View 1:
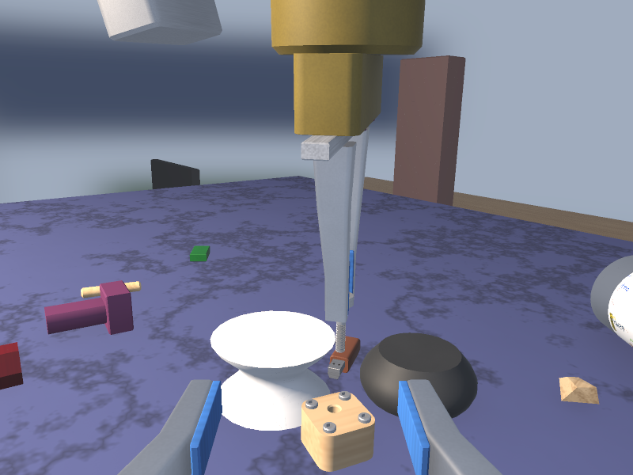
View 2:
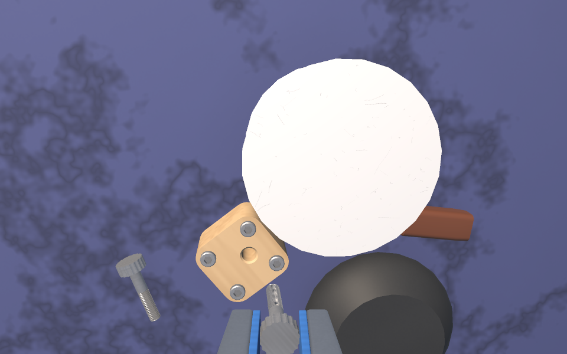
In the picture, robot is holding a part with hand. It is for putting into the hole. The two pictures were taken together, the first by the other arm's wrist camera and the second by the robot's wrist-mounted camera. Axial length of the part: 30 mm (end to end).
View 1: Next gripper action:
Move the part 2.0 mm left and 7.7 mm to the near side. Then guide it straight in.
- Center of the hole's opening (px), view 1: (334, 408)
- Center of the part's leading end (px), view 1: (340, 350)
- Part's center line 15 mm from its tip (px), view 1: (341, 323)
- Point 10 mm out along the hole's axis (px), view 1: (334, 391)
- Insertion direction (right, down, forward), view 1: [-0.02, 0.97, 0.25]
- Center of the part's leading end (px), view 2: (272, 289)
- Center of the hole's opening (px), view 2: (249, 255)
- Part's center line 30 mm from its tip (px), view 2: (280, 339)
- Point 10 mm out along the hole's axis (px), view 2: (249, 265)
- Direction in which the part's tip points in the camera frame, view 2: [-0.08, -0.23, 0.97]
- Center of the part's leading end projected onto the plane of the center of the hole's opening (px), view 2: (268, 256)
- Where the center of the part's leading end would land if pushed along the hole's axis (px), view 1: (338, 400)
